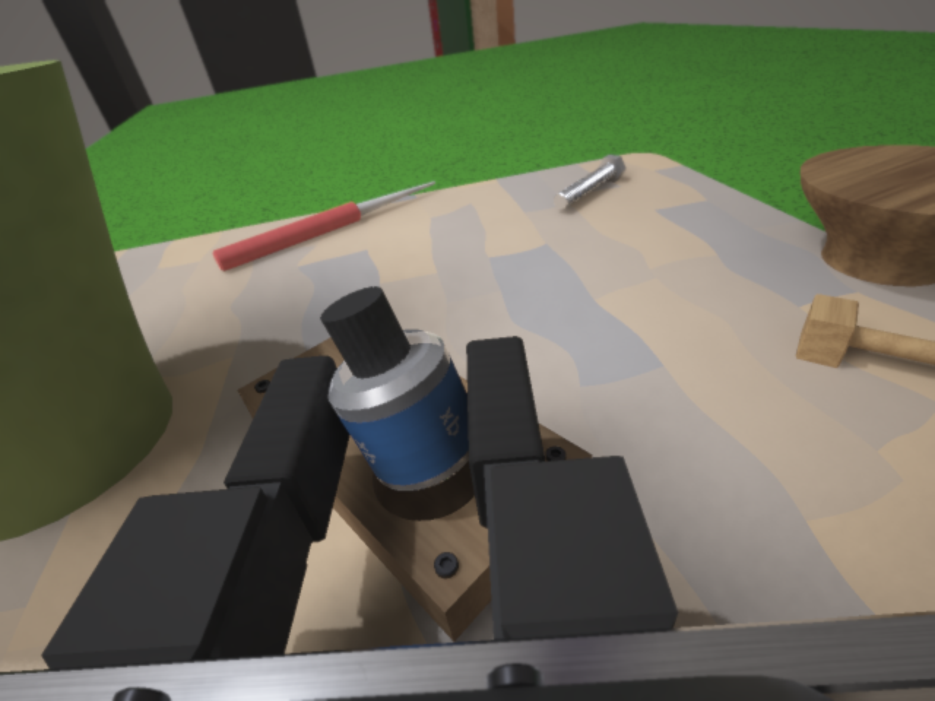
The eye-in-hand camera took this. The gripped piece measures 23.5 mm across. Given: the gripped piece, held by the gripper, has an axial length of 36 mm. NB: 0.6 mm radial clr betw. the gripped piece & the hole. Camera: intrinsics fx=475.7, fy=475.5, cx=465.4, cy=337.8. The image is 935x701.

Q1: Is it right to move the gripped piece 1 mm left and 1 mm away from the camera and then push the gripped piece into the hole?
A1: No. Swing the gripped piece's upper end 12° right and 10° toward the camera, pivoting on its bottom. Then make that move, and slide it straight in.
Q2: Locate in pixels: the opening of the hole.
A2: (429, 469)
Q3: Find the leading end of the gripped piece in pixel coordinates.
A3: (431, 451)
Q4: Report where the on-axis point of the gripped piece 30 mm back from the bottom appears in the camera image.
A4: (367, 332)
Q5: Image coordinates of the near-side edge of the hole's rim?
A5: (440, 517)
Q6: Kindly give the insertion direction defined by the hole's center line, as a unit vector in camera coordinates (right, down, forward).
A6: [0.11, 0.80, 0.59]
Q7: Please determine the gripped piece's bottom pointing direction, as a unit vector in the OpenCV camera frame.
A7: [0.35, 0.82, 0.46]
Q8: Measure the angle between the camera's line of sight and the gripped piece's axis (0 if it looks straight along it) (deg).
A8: 53°
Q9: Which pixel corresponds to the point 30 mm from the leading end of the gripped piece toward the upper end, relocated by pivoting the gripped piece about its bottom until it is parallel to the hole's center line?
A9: (403, 336)
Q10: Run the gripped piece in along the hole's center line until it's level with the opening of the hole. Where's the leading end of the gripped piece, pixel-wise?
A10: (435, 470)
